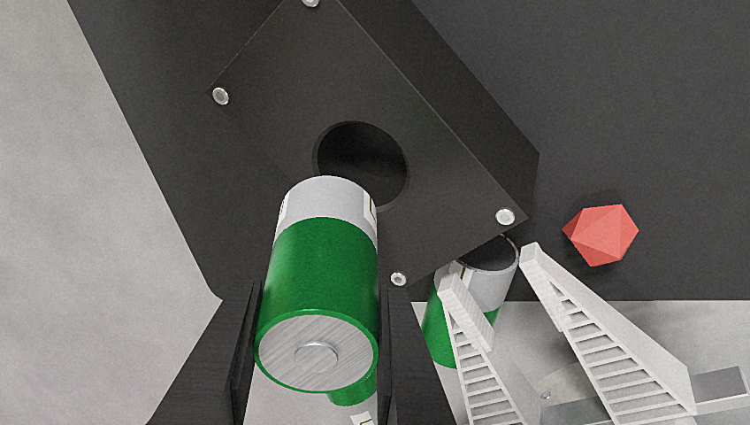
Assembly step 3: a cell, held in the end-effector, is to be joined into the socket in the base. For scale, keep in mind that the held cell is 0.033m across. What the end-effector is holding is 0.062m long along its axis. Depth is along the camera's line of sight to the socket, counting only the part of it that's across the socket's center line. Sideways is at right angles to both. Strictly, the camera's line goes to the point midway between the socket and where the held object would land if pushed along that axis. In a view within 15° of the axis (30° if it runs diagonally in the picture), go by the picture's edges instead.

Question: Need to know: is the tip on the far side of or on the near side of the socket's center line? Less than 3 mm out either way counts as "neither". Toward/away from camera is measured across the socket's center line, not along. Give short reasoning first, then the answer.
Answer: Tip at (328, 215), socket at (359, 169)
Gap along the axis ≈ 18.4 mm
Pushed straight in, it lands at (346, 189)
Its miss has a component of 23.9 px to the far side
Scale that way ≈ 2.23 px/mm
Offset = 23.9 / 2.23 = 10.7 mm
Final answer: far side
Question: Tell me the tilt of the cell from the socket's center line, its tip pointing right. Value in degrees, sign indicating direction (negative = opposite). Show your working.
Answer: Tip at (328, 215)
50 mm back along its center line: (318, 323)
If it were straight, that would be at (262, 311)
The difference has a component of 53.0 px right
At about 3.63 px/mm, that's 53.0 / 3.63 = 14.6 mm
Its back end leans asin(14.6 / 50) = 17° that way, so its tip points left
Final answer: -17
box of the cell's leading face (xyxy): [280, 175, 376, 252]
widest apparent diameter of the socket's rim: 95 px
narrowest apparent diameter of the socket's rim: 78 px
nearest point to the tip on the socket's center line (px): (341, 194)
